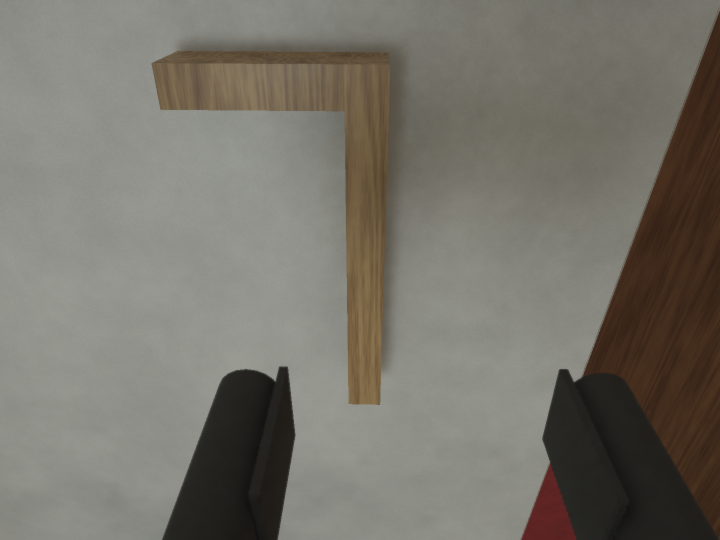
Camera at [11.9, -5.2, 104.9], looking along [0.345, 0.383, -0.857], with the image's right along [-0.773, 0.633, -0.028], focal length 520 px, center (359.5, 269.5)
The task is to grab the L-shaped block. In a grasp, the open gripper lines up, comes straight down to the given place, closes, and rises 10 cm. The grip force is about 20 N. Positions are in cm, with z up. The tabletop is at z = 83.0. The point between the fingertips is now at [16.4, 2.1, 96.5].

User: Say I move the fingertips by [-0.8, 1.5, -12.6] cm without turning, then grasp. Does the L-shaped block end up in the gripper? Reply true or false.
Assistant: false

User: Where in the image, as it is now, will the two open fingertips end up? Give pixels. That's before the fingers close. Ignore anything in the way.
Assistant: [368, 203] and [499, 203]

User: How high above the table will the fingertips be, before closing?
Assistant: 1.0 cm
